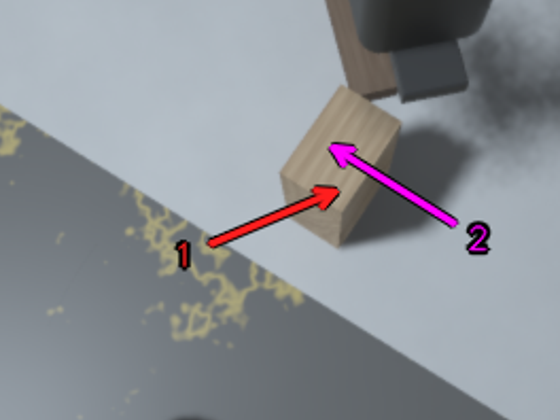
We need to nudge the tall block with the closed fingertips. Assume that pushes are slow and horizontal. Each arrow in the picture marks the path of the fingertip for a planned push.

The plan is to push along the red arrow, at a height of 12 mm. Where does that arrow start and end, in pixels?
From [211, 243] to [334, 191]

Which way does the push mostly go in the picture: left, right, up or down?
right

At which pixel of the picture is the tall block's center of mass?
[339, 174]

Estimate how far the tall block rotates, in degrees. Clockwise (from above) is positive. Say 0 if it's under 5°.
0
